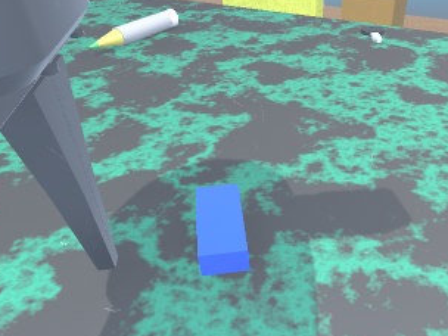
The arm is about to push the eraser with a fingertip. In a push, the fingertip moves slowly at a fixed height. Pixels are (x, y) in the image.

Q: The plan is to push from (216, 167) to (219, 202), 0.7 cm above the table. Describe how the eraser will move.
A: It slides along with almost no turn.
